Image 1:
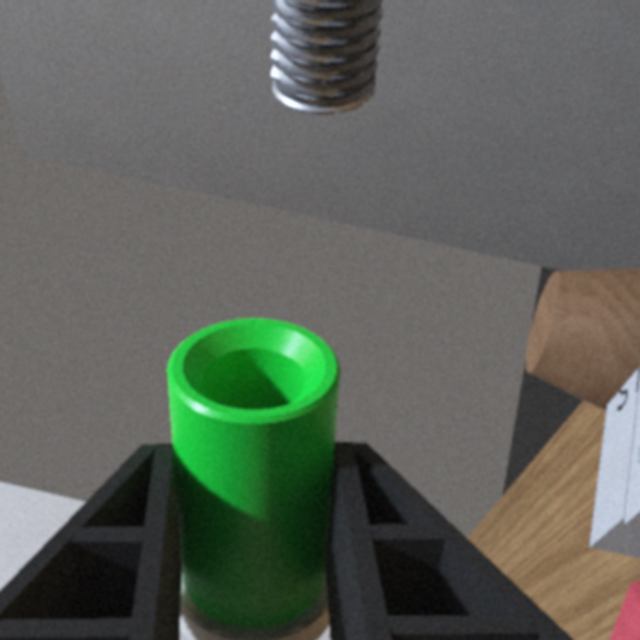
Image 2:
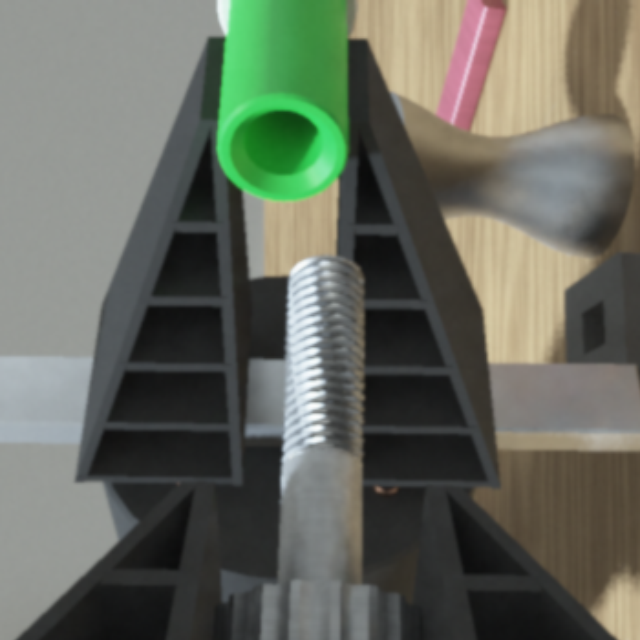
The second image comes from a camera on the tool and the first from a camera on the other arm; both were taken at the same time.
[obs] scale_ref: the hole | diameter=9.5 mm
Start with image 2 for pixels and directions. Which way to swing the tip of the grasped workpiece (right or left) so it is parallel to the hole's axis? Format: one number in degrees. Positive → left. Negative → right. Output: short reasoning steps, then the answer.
Tip at [326, 277]
30 mm back along its center line: [320, 536]
If it were straight, that would be at [325, 518]
The difference has a component of 3.2 px left
At about 10.78 px/mm, that's 3.2 / 10.78 = 0.3 mm
Its tail end leans asin(0.3 / 30) = 1° that way, so its tip points right
Final answer: 1
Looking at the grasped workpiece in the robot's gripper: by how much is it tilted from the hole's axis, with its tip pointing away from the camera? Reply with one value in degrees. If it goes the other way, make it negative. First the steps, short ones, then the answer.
If it were straight, the grasped workpiece would be seen about 45° from end-on
It's seen about 52° from end-on
Its tail end leans 52 - 45 = 7° away from the camera, so its tip points toward the camera
Final answer: -7
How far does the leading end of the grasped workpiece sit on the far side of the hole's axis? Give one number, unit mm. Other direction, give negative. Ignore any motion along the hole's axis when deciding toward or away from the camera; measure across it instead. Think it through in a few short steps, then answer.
Image 2: tip at [326, 277], hole at [283, 152]
Image 1: tip at [323, 89], hole at [253, 364]
Let g be the gap along the axis, d the offset away from image 2's camera, and s the offset to the right in image 2
s ≈ 5.2 mm
In image 2 it looks 12.1 mm out along the axis: 0.63 g + 0.77 d - 0.02 s = 12.1
In image 1 it looks 20.5 mm out along the axis: 0.8 g - 0.59 d = 20.5
Solving: g = 23.3 mm, d = -3.2 mm
Final answer: -3.2
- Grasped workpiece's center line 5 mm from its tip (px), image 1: [326, 23]
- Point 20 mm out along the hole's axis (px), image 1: [254, 149]
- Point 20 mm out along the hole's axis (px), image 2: [278, 275]
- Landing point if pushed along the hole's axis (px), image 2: [327, 131]
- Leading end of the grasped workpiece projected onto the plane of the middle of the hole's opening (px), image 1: [310, 344]
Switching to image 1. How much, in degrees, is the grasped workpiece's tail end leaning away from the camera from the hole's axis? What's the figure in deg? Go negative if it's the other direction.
-7
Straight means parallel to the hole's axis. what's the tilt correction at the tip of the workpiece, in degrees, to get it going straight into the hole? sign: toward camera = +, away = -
+7°
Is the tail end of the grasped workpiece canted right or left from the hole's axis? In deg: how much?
0°
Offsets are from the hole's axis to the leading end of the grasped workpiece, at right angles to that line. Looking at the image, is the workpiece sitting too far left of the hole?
No
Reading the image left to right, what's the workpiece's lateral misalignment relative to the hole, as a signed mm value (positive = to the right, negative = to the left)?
+5.0 mm
